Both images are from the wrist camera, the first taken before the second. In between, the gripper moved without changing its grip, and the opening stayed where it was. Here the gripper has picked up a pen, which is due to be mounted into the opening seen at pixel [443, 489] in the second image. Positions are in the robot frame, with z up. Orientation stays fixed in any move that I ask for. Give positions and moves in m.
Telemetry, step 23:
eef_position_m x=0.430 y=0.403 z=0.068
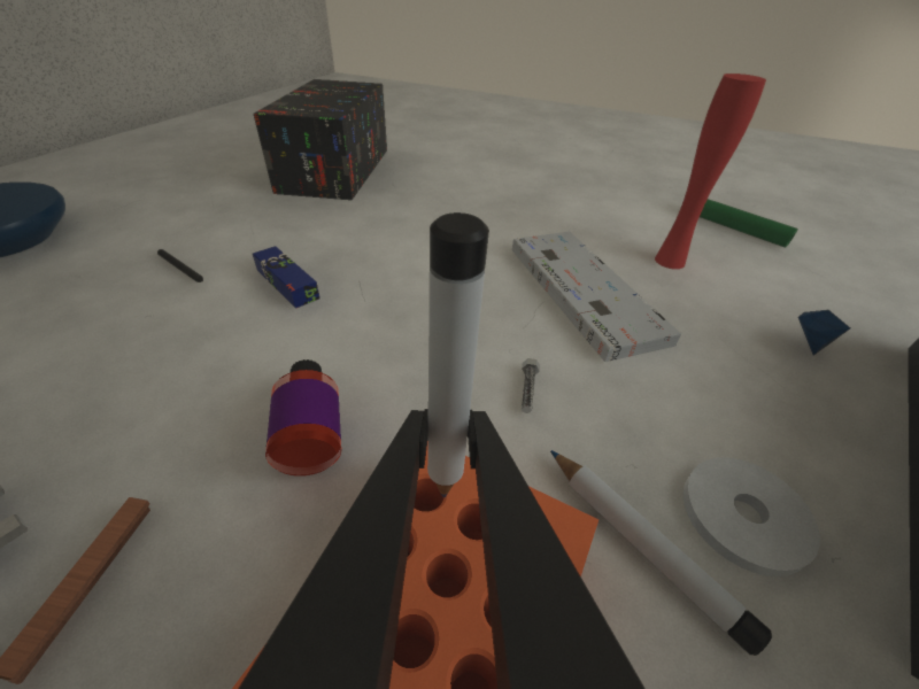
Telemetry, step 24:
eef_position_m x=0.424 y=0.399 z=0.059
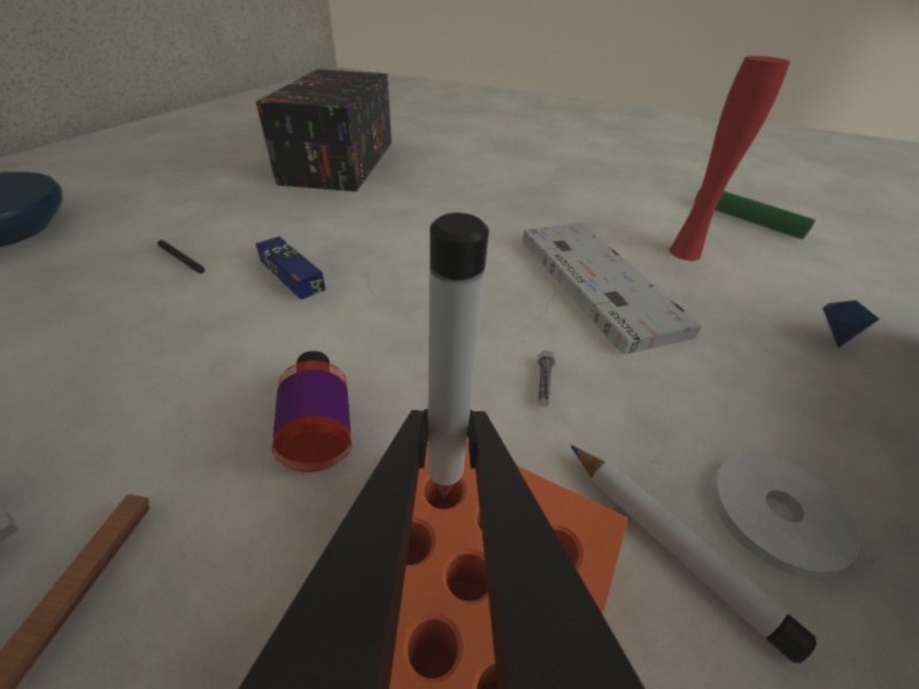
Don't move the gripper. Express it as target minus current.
x=0.000 y=0.000 z=0.000

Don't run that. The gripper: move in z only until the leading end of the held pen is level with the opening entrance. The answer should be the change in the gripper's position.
x=0.000 y=0.000 z=-0.006
